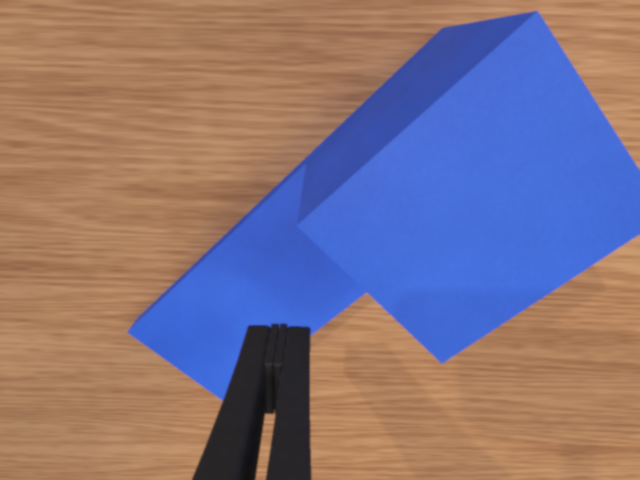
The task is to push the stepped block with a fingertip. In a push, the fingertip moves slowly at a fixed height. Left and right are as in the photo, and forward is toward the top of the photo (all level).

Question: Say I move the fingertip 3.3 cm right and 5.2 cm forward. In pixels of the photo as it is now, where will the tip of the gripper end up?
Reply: [411, 168]

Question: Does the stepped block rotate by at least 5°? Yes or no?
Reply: Yes

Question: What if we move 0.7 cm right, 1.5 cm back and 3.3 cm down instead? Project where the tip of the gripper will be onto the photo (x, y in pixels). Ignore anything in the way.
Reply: [309, 321]

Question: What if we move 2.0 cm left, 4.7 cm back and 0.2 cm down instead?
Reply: [228, 454]

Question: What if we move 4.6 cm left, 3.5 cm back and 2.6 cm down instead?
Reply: [168, 375]
